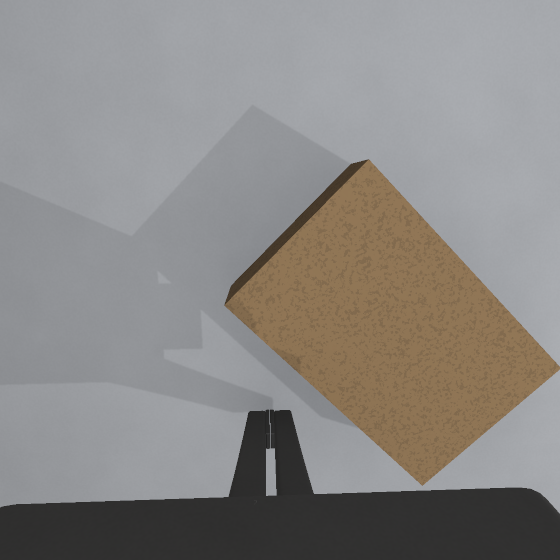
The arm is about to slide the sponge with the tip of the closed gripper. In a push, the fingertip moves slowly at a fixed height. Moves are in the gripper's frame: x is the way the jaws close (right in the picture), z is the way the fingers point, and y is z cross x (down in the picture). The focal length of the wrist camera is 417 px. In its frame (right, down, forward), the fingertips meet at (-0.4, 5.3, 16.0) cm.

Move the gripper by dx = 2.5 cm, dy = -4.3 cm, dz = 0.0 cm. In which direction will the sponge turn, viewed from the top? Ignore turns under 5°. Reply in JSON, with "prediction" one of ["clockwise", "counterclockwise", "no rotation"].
{"prediction": "clockwise"}

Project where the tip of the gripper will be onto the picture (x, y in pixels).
(337, 306)

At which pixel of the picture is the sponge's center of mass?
(386, 324)

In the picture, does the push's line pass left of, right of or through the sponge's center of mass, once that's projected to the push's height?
Left of it

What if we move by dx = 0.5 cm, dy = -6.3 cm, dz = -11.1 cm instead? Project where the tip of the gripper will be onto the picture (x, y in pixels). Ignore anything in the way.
(325, 445)

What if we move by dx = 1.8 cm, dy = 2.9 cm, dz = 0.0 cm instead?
(316, 479)

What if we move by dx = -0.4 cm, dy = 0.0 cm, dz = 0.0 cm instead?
(260, 416)

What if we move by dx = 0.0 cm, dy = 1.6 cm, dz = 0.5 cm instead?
(270, 445)

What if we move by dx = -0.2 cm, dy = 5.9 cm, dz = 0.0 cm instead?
(268, 545)
